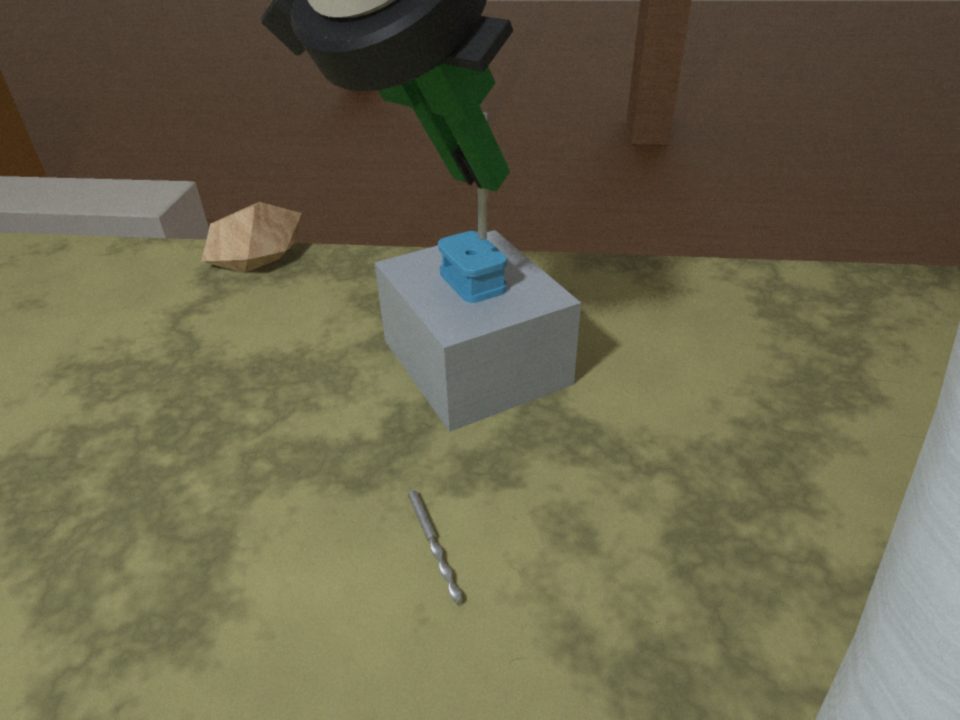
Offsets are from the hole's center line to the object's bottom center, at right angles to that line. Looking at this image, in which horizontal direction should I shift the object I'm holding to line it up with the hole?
To the left.

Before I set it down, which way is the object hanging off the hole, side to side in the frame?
Right

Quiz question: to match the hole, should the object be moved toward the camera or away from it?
Away from it

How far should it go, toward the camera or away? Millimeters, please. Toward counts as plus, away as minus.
-7.5 mm

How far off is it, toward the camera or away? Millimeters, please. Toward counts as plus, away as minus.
+7.5 mm
